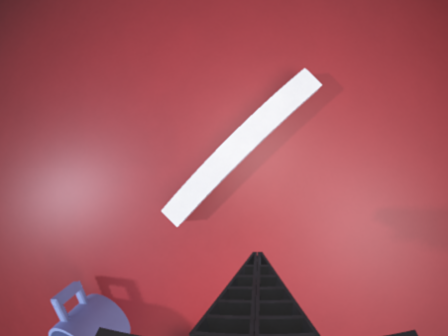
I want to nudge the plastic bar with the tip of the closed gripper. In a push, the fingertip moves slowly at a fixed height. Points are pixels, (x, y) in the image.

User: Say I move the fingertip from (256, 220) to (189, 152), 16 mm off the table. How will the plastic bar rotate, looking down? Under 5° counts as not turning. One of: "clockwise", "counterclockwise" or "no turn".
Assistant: clockwise
